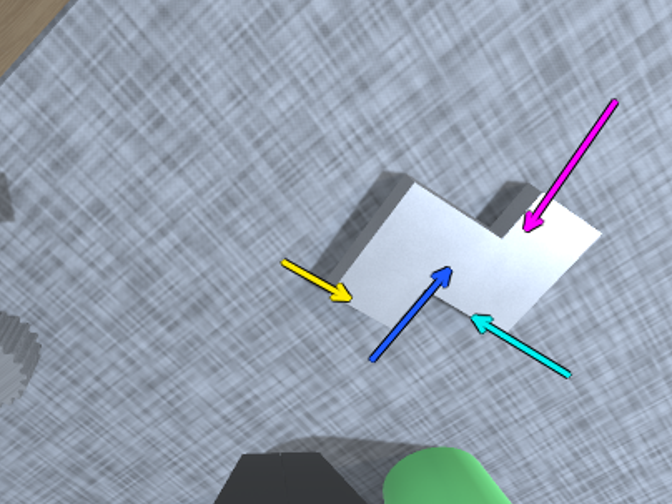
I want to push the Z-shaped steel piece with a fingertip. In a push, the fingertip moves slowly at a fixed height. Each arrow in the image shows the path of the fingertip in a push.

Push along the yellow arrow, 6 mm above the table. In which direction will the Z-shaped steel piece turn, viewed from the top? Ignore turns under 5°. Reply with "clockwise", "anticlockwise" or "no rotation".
anticlockwise
